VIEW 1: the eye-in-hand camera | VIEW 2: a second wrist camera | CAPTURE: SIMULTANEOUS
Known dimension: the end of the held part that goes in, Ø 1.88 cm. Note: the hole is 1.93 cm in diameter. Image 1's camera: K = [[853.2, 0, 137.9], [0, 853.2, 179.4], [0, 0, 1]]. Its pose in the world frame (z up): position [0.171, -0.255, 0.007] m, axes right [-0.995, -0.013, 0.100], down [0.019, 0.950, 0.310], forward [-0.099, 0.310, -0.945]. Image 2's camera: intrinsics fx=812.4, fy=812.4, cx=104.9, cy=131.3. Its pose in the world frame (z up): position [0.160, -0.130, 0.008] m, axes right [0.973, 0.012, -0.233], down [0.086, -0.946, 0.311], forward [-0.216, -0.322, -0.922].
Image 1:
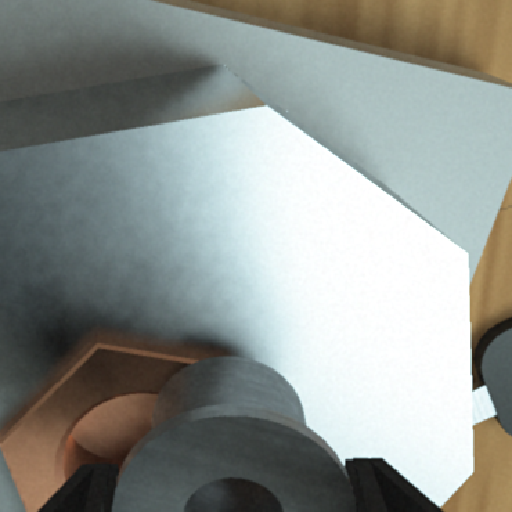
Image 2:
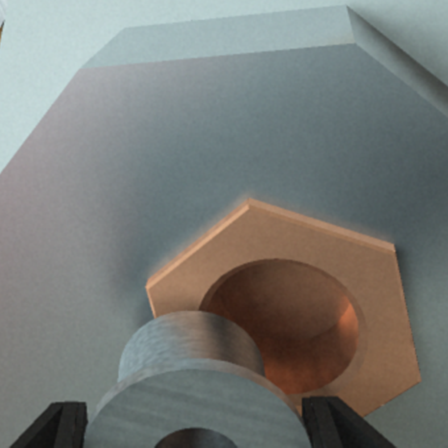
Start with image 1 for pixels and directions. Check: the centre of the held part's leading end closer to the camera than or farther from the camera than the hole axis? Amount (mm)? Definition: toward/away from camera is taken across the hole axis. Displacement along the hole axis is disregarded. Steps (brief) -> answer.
Image 1: leading end at (228, 423), hole at (139, 464)
Image 2: leading end at (191, 374), hole at (280, 334)
Let g be the gap along the axis, d the offset away from image 1's camera, and s the offset to the right in image 1
s ≈ 12.0 mm
In image 1 it looks -2.9 mm out along the axis: 0.6 g + 0.8 d - 0.07 s = -2.9
In image 2 it looks 6.3 mm out along the axis: 0.53 g - 0.83 d + 0.18 s = 6.3
Solving: g = 1.7 mm, d = -3.9 mm
Final answer: 3.9 mm closer
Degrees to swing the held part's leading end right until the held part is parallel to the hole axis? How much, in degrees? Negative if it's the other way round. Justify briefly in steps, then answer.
Leading end at (228, 423)
10 mm back along its center line: (230, 475)
If it were straight, that would be at (245, 474)
The difference has a component of 14.5 px left
At about 8.88 px/mm, that's 14.5 / 8.88 = 1.6 mm
Its tail end leans asin(1.6 / 10) = 9° that way, so its leading end points right
Final answer: -9
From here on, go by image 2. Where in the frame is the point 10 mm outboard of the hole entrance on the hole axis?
(277, 381)
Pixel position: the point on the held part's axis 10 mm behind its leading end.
(193, 424)
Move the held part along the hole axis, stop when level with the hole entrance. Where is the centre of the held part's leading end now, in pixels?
(192, 366)
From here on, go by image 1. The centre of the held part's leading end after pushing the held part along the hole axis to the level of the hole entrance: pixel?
(225, 415)
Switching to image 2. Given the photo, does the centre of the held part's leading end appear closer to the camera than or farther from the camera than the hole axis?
Farther
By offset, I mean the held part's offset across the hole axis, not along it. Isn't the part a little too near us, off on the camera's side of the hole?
No
